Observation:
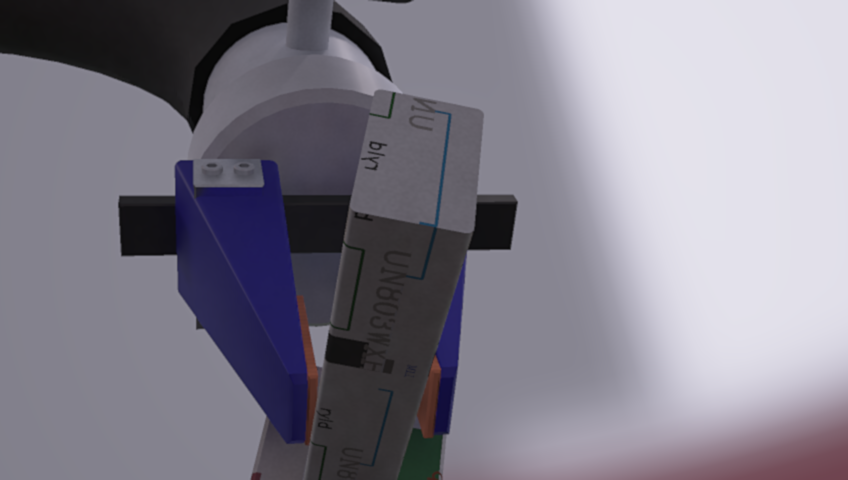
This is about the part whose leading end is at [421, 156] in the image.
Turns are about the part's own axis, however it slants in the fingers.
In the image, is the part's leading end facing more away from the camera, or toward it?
toward
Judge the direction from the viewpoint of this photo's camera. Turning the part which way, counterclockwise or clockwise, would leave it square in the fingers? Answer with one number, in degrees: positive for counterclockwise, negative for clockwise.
+15
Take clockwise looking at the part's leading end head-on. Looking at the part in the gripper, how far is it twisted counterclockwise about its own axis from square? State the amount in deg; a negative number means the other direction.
-15
